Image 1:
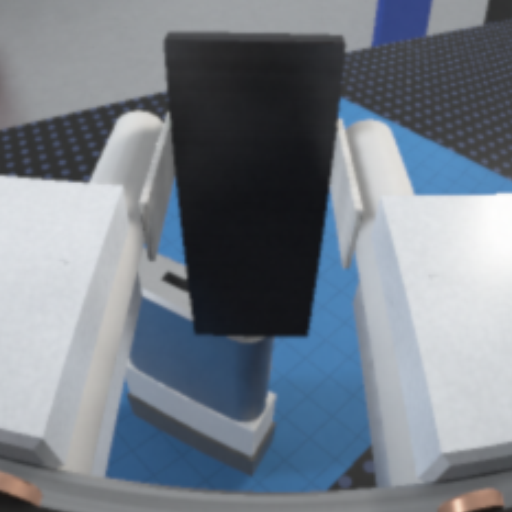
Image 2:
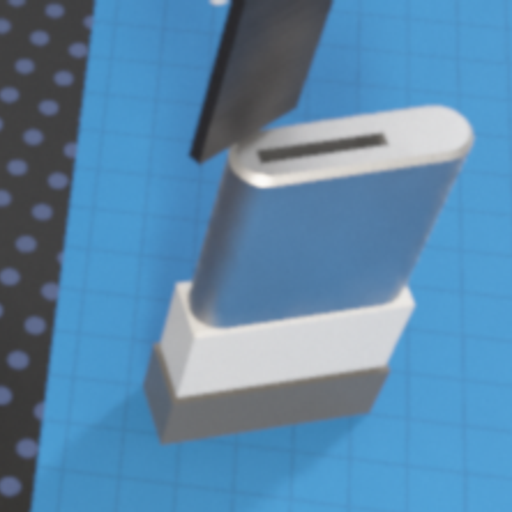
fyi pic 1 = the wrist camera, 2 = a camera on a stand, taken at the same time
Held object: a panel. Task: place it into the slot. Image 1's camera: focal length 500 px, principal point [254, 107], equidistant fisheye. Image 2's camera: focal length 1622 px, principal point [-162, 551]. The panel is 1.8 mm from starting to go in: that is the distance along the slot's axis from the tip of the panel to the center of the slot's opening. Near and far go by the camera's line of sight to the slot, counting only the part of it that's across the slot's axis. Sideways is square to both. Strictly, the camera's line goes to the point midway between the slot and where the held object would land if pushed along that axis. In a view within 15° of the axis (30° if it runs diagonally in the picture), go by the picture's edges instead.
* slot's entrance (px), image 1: [207, 295]
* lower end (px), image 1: [251, 331]
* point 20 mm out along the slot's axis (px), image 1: [204, 247]
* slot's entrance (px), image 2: [322, 147]
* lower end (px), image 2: [242, 132]
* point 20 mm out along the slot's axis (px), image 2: [345, 83]
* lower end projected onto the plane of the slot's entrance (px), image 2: [241, 137]
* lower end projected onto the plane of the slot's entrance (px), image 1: [251, 335]

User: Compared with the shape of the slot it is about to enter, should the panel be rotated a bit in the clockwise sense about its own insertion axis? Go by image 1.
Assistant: Yes

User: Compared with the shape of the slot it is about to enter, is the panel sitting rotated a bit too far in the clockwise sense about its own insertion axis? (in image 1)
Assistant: No

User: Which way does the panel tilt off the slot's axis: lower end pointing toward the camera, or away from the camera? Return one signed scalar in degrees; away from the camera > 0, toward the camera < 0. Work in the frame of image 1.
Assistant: 0

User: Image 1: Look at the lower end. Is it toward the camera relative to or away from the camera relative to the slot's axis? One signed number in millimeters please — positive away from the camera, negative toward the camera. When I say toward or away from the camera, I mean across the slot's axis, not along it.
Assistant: -13.7

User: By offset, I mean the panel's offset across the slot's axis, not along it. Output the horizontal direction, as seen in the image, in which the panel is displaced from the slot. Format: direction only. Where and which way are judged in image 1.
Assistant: right

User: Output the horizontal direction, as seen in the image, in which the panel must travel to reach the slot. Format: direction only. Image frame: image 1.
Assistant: left

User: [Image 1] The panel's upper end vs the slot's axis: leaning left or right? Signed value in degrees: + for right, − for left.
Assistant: -1
